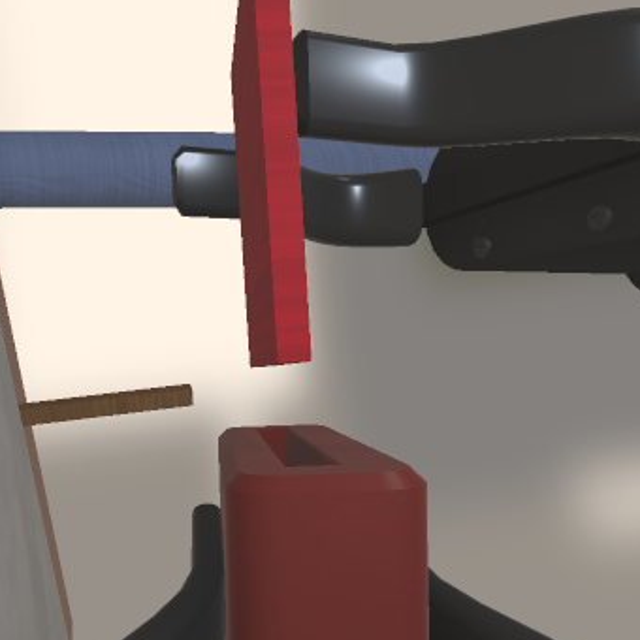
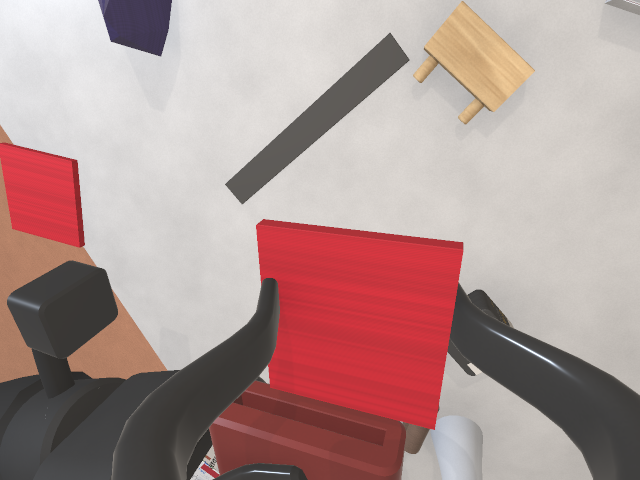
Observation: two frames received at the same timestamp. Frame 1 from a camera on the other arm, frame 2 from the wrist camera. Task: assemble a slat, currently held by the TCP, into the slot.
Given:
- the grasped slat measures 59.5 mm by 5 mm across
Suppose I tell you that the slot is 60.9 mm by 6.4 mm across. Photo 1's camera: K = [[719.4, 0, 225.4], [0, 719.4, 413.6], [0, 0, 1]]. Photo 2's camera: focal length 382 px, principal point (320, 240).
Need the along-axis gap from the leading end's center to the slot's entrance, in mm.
13 mm
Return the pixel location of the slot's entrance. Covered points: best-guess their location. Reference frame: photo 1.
(286, 441)
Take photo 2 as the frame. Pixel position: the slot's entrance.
(305, 415)
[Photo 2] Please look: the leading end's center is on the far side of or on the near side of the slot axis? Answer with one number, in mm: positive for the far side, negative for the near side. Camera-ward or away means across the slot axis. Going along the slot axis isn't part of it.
-5
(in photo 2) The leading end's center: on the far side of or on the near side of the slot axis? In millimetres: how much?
near side, 5 mm
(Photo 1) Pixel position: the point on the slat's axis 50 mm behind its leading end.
(256, 94)
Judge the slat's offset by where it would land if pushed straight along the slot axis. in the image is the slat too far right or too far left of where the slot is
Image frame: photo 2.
too far right
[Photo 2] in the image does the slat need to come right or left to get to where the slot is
left
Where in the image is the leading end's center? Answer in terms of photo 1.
(274, 365)
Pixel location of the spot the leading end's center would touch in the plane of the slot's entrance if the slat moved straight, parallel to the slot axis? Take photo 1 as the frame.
(276, 433)
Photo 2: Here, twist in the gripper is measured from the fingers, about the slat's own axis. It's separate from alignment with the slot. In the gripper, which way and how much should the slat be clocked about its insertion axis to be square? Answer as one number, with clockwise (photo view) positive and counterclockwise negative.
-20°
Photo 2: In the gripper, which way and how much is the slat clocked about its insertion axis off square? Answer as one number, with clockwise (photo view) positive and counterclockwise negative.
20°
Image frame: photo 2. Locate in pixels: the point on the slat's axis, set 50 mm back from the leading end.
(352, 281)
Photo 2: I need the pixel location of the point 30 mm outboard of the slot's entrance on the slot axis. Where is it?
(302, 356)
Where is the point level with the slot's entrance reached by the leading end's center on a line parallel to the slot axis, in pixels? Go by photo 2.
(348, 426)
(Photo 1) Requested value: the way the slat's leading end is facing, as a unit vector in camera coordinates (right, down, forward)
[0.07, 1.00, 0.06]
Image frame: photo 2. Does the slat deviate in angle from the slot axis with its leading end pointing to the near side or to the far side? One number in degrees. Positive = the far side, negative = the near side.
-2
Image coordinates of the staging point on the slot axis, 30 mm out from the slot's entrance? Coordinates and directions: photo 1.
(281, 259)
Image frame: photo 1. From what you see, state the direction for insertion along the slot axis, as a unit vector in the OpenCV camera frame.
[0.03, 1.00, 0.06]
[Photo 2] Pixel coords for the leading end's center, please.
(348, 402)
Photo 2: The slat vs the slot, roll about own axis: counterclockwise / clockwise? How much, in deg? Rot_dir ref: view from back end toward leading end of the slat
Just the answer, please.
counterclockwise, 1 degree
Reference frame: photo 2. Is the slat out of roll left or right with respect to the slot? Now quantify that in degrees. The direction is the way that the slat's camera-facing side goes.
right, 1 degree
